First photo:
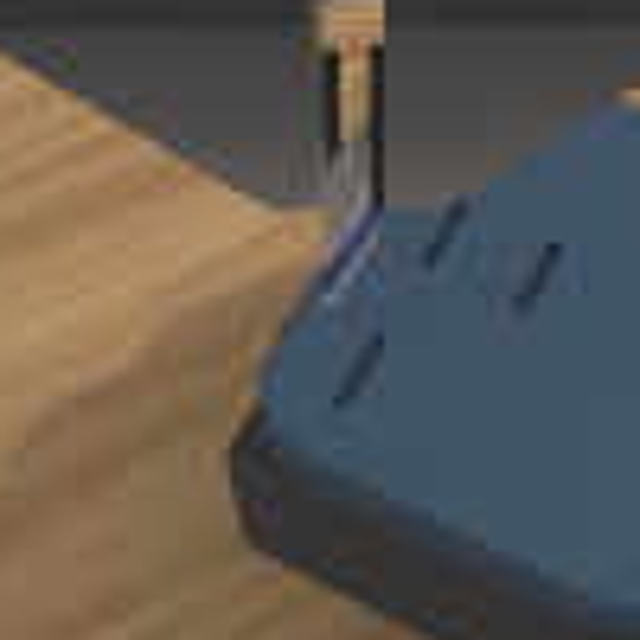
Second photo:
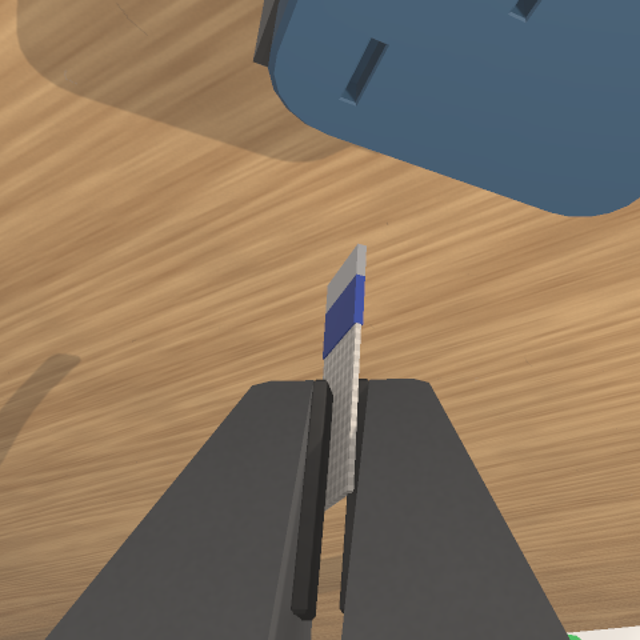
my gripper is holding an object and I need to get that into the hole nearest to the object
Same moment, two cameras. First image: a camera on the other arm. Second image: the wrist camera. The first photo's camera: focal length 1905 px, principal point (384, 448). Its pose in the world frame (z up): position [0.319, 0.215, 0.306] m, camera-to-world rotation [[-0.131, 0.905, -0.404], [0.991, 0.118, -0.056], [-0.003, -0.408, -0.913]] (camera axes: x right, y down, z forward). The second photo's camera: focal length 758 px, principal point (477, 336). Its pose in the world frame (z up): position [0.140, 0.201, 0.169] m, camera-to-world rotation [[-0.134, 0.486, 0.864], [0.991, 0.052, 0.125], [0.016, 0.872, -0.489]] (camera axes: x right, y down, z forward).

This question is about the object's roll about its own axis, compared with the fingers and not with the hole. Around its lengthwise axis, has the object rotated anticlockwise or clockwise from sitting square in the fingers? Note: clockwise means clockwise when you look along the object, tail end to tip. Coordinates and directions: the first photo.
clockwise
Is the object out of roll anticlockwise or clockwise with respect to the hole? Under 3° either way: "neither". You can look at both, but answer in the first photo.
neither
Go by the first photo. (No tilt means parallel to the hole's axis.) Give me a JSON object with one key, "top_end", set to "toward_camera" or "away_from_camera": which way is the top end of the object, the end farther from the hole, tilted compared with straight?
{"top_end": "toward_camera"}
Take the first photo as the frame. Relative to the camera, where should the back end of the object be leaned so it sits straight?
Away from the camera
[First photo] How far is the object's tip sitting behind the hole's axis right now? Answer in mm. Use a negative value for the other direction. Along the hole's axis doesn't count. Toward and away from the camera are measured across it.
-2
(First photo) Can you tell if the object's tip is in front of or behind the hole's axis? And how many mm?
in front, 2 mm
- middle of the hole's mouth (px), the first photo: (359, 370)
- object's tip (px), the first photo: (351, 271)
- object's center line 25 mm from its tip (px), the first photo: (349, 157)
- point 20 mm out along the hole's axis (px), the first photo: (357, 294)
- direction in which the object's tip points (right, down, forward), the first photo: [-0.01, 0.37, 0.93]
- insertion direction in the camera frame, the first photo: [0.00, 0.41, 0.91]
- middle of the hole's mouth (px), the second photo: (362, 73)
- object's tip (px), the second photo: (346, 266)
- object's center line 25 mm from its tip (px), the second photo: (334, 473)
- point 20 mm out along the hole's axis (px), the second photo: (353, 189)
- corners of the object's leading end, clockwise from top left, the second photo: (357, 243), (366, 245), (335, 287), (327, 285)
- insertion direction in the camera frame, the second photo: [-0.02, -0.87, 0.49]
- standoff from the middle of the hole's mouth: 30 mm
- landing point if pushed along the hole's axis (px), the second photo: (361, 87)
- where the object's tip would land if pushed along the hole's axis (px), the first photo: (355, 386)
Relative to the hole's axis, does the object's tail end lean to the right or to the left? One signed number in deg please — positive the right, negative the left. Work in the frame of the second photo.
+1
